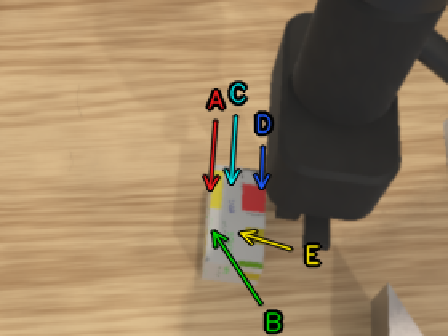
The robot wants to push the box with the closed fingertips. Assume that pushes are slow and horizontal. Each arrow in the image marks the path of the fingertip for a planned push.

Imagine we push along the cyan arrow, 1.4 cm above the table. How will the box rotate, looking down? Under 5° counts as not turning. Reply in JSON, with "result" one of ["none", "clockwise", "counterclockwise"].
{"result": "none"}
